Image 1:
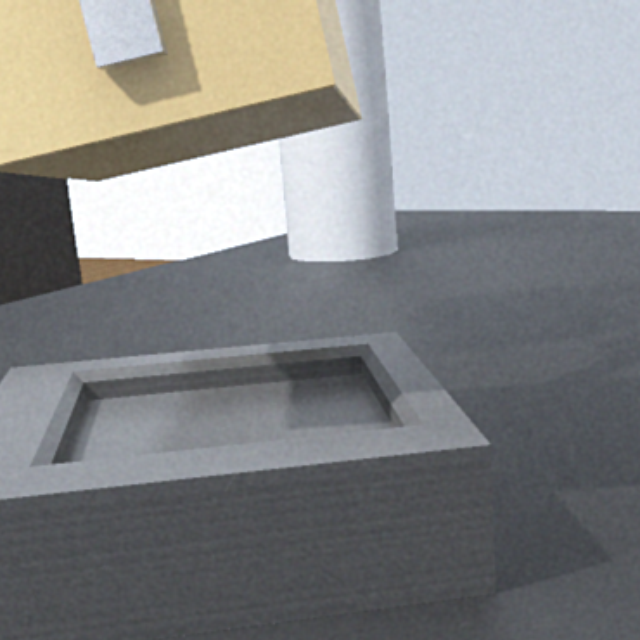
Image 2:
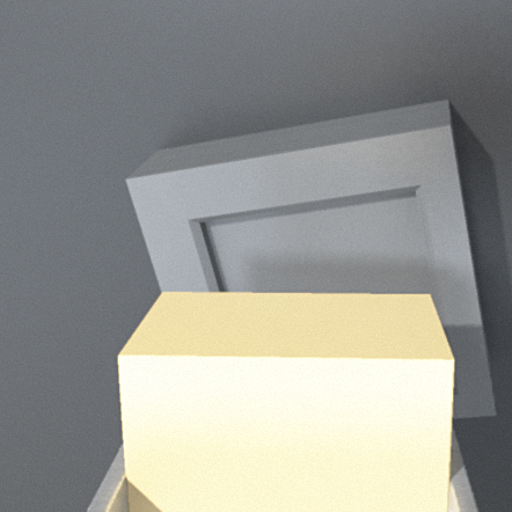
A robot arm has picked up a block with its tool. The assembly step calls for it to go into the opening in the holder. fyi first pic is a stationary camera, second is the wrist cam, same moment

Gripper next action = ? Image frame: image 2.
Tilt the block's rear end 4° left and 11° away from the camera, pivoting on its leading end. Twist it 11° counterclockwise, as seen from its rear end. Then guide it straight in.

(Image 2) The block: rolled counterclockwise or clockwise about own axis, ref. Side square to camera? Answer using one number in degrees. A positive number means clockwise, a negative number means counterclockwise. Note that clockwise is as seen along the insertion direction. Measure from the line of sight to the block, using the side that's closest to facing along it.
-6

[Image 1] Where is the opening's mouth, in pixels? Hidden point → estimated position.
(227, 394)

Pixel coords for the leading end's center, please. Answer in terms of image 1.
(197, 141)

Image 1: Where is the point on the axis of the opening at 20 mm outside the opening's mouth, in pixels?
(216, 286)

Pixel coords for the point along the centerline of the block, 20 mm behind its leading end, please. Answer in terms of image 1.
(167, 21)

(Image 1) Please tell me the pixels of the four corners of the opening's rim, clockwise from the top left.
(82, 372), (360, 346), (409, 422), (45, 461)

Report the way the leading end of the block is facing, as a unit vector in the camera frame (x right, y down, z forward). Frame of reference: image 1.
[0.22, 0.96, 0.17]

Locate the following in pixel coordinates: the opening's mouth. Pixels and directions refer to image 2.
(325, 308)

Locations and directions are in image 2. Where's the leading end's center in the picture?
(296, 415)

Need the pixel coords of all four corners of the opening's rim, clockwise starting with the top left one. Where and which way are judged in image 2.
(197, 225), (415, 193), (450, 389), (249, 406)

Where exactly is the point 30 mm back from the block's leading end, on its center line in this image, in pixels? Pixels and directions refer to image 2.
(286, 502)

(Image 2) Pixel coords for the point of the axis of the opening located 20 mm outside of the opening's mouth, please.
(314, 350)

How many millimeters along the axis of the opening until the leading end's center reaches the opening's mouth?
44.8 mm

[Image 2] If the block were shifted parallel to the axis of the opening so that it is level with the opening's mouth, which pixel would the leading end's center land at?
(325, 307)

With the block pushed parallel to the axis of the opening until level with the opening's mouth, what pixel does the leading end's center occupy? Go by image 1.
(224, 395)

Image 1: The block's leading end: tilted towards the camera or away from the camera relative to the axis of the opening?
towards

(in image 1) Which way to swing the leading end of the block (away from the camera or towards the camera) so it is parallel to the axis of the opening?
away
